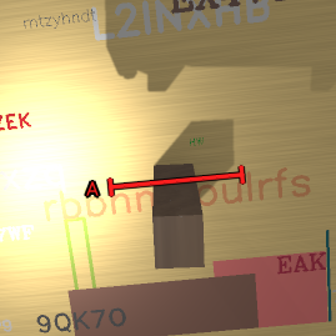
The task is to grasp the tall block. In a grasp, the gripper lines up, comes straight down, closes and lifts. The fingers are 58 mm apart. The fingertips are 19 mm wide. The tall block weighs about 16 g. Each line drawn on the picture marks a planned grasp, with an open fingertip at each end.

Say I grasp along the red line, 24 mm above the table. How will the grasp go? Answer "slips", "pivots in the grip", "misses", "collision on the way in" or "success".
success
